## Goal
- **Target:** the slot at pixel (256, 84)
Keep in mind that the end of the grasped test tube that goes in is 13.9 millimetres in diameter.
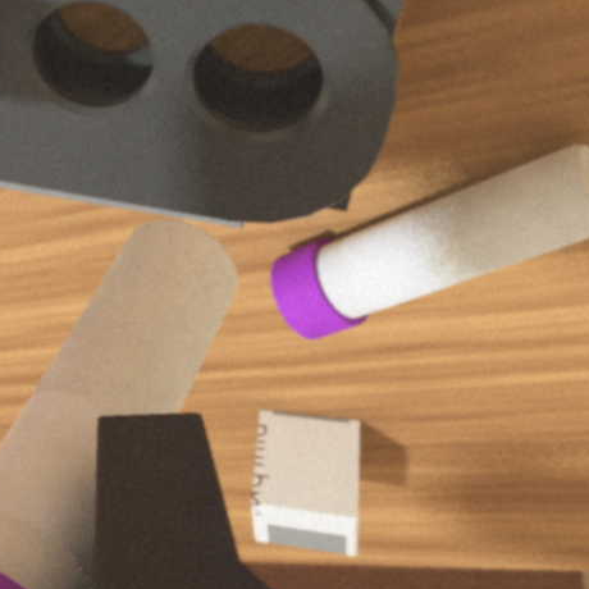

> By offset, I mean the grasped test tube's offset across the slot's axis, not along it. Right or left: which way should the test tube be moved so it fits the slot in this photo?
right
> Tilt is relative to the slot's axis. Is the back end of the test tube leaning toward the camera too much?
No
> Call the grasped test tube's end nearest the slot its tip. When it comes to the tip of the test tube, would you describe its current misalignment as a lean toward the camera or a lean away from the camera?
Toward
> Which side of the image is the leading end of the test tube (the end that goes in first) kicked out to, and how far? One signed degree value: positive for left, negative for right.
-13°
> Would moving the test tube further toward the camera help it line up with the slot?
Yes
